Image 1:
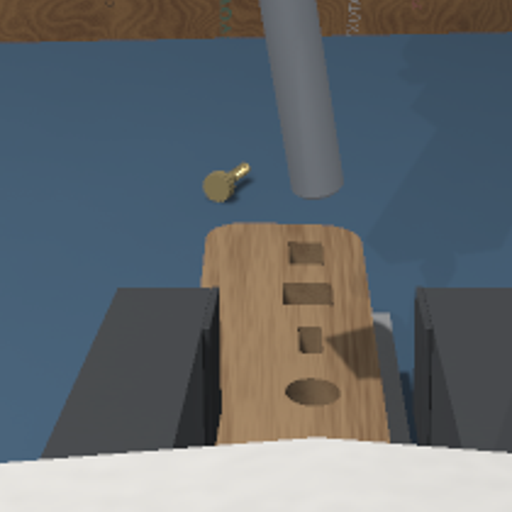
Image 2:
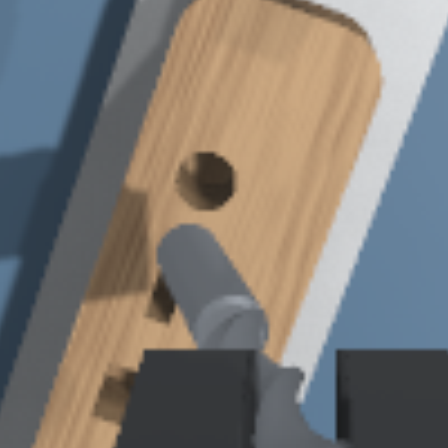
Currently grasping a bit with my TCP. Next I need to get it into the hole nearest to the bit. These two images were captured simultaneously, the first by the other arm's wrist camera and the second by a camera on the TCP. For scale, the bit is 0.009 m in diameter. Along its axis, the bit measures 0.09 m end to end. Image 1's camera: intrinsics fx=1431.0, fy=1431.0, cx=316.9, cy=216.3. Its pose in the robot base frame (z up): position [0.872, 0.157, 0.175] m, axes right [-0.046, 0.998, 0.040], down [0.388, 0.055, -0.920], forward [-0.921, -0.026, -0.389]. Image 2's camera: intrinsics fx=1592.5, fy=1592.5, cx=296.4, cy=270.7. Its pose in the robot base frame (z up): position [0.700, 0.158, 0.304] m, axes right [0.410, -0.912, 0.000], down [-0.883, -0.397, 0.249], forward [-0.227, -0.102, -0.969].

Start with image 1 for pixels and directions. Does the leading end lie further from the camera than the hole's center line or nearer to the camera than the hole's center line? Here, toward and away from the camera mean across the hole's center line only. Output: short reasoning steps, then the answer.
Leading end at [318, 190], hole at [312, 392]
Gap along the axis ≈ 38.0 mm
Pushed straight in, it lands at [310, 384]
Its miss has a component of 7.8 px further from the camera
Scale that way ≈ 2.76 px/mm
Offset = 7.8 / 2.76 = 2.8 mm
=> Further
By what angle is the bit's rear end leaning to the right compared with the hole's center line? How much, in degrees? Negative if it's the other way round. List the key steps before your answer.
Leading end at [318, 190]
30 mm back along its center line: [291, 25]
If it were straight, that would be at [326, 19]
The difference has a component of 34.0 px to the left
At about 6.15 px/mm, that's 34.0 / 6.15 = 5.5 mm
Its rear end leans asin(5.5 / 30) = 11° that way, so its leading end points to the right
=> -11
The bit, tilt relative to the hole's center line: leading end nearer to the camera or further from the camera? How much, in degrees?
4° further
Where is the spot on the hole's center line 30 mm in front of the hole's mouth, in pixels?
[319, 239]
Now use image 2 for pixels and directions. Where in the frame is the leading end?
[187, 252]
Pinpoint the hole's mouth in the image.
[205, 181]
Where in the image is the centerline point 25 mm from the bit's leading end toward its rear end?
[213, 299]
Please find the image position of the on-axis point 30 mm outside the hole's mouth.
[194, 221]
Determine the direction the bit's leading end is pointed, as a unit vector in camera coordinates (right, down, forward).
[-0.20, -0.25, 0.95]
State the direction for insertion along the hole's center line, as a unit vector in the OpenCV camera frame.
[0.00, -0.25, 0.97]
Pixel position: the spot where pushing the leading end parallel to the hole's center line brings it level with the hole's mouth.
[202, 198]
